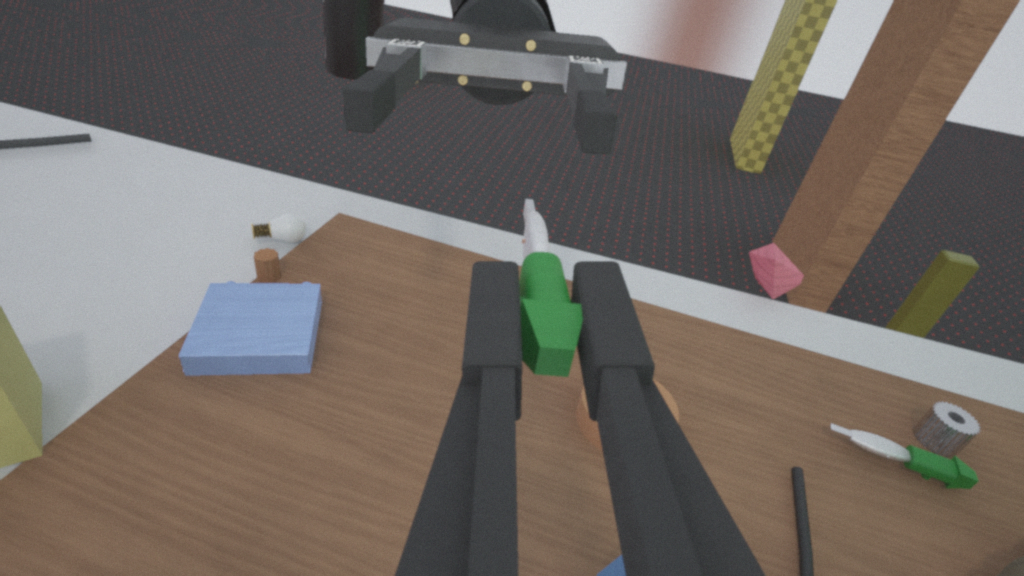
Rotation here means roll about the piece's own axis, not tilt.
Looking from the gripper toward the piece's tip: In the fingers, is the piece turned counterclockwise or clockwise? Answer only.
Clockwise
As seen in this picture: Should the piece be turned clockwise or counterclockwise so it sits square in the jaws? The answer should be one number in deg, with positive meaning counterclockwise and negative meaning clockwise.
8
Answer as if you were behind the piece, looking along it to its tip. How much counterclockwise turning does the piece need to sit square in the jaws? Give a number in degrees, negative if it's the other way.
8
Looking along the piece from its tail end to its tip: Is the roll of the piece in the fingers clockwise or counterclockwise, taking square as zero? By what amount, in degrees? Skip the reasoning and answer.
Clockwise, 8°
